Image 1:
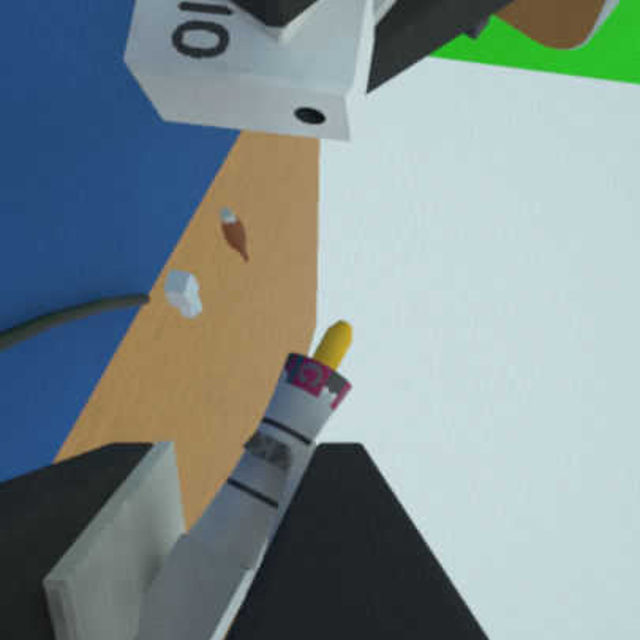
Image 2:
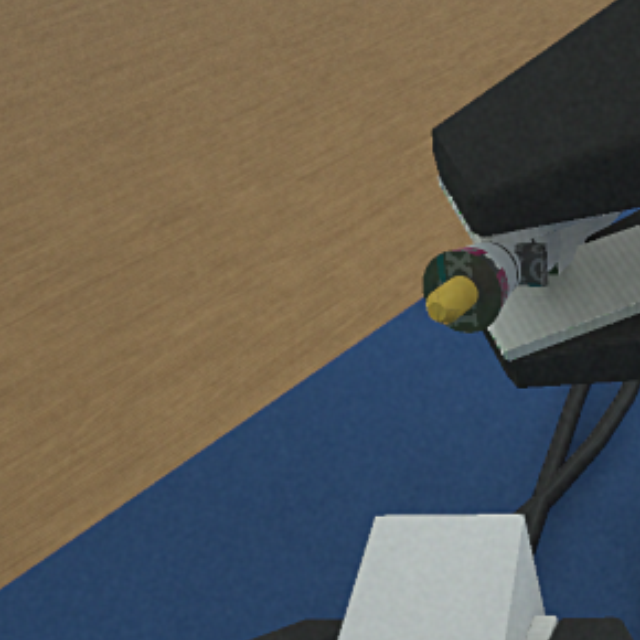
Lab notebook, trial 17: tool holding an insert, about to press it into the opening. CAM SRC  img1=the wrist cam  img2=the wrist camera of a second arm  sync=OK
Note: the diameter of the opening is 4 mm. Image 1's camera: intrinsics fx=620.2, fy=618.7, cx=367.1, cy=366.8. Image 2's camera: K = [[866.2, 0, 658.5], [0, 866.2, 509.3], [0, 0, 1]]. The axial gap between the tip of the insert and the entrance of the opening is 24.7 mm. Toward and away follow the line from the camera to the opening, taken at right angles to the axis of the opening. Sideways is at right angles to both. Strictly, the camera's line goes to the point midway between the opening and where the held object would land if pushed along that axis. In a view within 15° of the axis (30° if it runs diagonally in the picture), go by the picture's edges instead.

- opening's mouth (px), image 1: (309, 116)
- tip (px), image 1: (345, 324)
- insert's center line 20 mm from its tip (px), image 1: (269, 464)
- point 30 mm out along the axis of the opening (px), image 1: (271, 349)
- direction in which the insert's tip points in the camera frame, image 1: [0.45, -0.86, 0.26]
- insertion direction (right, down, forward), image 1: [0.14, -0.98, 0.14]
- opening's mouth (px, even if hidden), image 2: (464, 551)
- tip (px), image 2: (436, 311)
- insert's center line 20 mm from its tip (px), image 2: (501, 262)
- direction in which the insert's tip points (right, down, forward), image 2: [-0.17, 0.49, -0.85]
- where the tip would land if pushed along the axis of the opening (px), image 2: (381, 491)
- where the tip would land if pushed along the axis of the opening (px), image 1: (372, 144)
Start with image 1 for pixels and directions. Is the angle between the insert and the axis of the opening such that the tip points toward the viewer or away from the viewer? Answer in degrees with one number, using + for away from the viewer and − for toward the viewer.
+6
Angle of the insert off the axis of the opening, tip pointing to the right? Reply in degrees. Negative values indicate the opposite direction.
+19
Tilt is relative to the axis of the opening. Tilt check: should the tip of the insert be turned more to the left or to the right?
left
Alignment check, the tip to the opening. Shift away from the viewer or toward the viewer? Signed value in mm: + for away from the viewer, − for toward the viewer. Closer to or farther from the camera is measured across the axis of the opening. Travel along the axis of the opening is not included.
-4.0
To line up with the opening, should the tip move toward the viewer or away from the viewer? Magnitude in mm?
toward, 4.0 mm
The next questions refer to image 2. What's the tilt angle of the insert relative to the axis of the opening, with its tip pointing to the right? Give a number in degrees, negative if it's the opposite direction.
-15
